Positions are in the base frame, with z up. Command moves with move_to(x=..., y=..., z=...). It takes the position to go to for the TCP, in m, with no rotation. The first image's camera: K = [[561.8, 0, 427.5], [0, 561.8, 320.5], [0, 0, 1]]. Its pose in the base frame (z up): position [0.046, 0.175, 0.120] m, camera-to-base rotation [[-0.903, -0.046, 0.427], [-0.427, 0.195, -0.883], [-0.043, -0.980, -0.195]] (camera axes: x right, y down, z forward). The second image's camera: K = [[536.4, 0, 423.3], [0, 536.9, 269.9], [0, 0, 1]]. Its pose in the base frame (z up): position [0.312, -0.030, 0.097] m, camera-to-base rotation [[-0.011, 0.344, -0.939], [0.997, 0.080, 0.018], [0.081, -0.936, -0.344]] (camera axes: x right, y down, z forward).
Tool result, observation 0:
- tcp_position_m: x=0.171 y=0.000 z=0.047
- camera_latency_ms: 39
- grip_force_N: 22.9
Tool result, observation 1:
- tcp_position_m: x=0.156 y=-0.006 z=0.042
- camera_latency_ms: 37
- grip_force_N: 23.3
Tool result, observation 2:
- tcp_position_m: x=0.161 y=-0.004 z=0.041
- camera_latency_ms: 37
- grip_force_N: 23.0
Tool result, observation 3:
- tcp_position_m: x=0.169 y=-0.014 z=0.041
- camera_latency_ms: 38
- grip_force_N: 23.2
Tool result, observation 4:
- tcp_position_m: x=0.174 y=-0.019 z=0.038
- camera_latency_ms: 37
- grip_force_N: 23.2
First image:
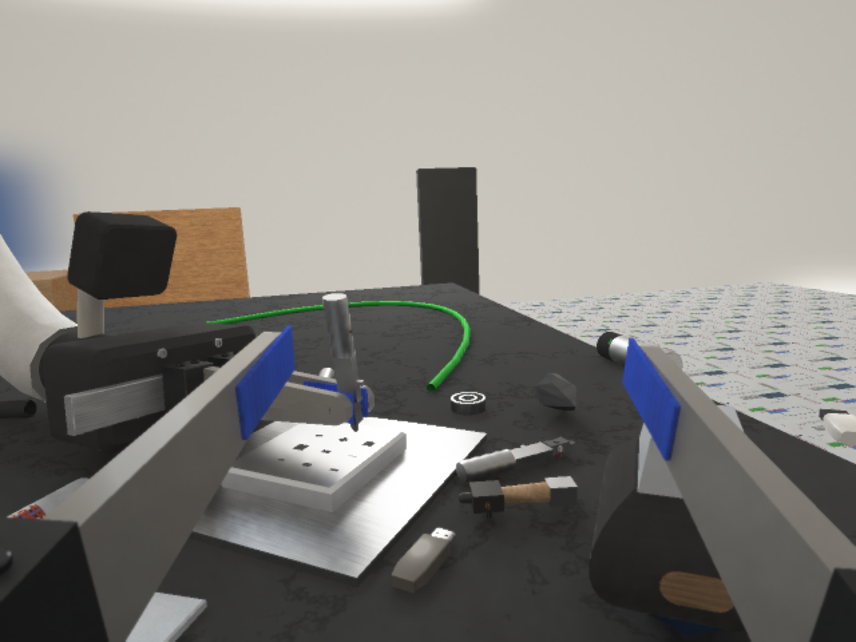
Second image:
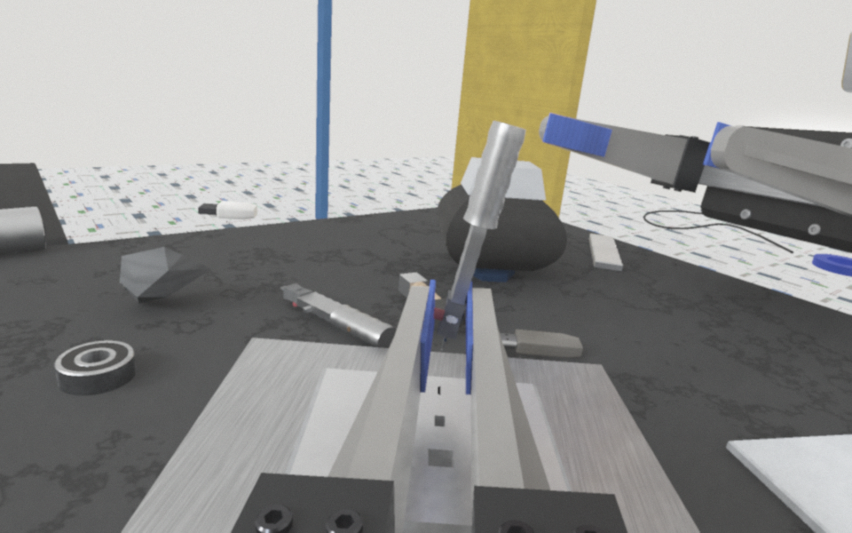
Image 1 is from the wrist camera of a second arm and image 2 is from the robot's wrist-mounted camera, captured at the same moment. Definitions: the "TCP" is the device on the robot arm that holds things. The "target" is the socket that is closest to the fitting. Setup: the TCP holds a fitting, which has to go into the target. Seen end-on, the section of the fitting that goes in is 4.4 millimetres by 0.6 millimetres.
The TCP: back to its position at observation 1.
move_to(x=0.156, y=-0.006, z=0.042)
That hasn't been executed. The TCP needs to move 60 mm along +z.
move_to(x=0.174, y=-0.019, z=0.098)
